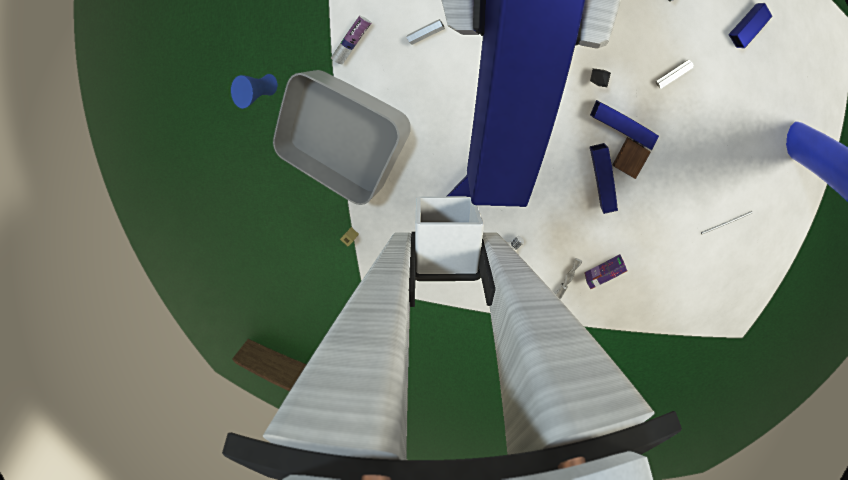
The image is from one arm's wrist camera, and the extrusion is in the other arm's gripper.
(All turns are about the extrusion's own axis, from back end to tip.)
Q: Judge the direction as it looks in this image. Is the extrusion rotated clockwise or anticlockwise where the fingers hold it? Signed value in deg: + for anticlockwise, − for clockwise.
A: 23
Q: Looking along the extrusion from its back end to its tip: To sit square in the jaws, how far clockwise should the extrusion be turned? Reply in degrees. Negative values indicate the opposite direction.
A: 23
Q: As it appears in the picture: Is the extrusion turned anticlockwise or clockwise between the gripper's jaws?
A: anticlockwise
